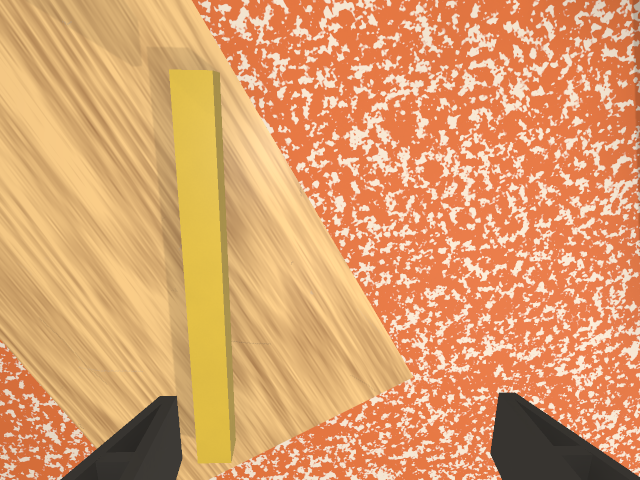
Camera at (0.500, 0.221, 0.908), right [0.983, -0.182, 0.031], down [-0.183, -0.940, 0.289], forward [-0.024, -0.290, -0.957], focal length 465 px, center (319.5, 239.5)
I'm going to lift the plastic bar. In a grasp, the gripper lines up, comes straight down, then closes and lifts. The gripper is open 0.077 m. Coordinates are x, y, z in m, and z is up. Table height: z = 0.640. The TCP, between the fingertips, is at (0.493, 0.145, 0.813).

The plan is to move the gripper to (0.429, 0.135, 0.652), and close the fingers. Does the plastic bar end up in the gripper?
Yes.

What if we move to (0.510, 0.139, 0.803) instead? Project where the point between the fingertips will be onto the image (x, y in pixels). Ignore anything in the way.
(402, 408)
